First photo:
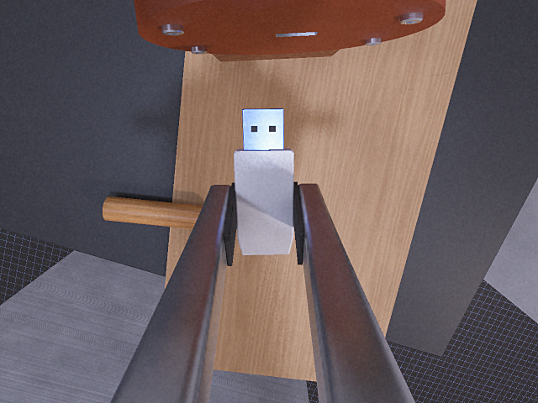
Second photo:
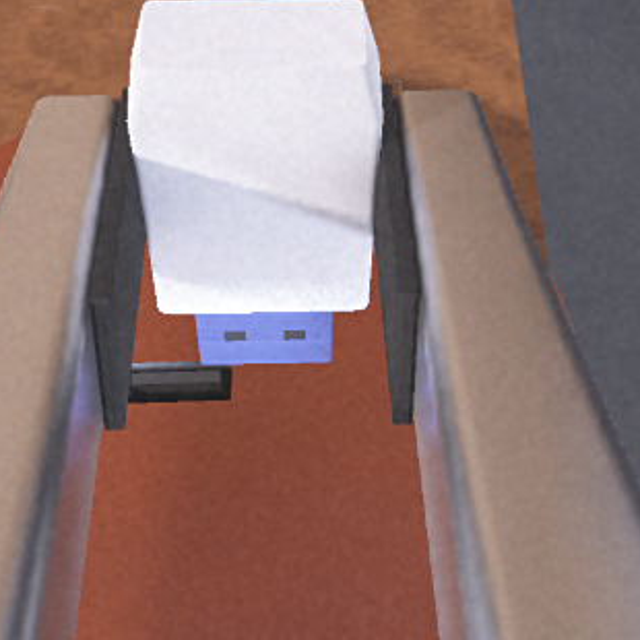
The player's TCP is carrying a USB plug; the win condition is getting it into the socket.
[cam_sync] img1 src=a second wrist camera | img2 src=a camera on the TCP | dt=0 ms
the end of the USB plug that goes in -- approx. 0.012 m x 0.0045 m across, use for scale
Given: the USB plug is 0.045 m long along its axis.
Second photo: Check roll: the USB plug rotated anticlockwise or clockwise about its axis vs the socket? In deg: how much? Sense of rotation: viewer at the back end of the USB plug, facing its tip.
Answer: 0°

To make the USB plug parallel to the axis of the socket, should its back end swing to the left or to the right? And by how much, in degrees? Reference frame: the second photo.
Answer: 2° left

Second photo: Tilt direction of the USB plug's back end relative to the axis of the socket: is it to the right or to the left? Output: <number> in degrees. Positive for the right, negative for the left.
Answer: 2

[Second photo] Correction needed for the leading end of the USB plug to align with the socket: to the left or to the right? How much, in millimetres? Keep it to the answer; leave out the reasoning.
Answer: 9.6 mm left

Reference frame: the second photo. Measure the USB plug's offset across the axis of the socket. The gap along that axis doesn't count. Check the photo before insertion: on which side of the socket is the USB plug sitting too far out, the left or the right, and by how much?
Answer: The right, 9.6 mm

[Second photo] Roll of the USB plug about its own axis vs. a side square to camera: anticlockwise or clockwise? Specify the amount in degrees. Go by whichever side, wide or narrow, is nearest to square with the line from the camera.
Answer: 2° clockwise

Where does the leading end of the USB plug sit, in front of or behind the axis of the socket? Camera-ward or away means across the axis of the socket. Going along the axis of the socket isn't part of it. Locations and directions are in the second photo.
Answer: in front

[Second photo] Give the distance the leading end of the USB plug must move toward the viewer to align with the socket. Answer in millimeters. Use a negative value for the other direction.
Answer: -8.4

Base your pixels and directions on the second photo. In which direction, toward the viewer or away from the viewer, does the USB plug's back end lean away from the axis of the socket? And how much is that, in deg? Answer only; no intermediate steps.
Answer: 1° toward

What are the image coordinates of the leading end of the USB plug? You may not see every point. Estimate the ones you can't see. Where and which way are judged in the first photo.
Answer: [263, 108]

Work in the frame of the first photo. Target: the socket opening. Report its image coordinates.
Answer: [296, 34]

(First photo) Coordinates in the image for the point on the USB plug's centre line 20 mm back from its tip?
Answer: [264, 175]

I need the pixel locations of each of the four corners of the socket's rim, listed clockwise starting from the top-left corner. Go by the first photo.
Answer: [275, 33], [318, 31], [316, 35], [275, 37]

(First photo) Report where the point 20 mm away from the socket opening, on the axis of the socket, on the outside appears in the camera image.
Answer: [298, 104]

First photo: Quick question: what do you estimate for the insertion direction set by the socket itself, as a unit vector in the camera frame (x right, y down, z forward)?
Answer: [-0.05, -0.97, -0.25]

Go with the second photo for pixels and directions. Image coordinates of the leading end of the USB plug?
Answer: [266, 342]

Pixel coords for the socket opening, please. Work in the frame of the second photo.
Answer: [174, 381]

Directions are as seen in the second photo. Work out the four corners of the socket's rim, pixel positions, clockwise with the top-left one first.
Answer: [119, 363], [231, 359], [231, 400], [116, 404]

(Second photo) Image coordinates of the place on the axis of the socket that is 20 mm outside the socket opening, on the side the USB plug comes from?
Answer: [152, 289]

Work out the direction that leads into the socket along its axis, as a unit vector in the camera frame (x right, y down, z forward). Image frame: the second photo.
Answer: [0.03, 0.58, 0.81]

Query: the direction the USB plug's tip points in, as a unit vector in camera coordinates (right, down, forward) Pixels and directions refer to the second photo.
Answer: [-0.01, 0.58, 0.82]

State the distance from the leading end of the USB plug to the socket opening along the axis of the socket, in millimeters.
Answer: 20.7

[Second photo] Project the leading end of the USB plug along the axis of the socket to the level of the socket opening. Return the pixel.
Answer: [277, 435]

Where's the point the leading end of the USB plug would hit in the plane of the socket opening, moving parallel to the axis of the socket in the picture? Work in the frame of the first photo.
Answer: [258, 31]

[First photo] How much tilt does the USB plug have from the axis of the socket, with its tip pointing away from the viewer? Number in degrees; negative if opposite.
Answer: 0

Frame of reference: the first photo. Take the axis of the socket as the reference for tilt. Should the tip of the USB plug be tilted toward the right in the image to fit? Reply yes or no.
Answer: no
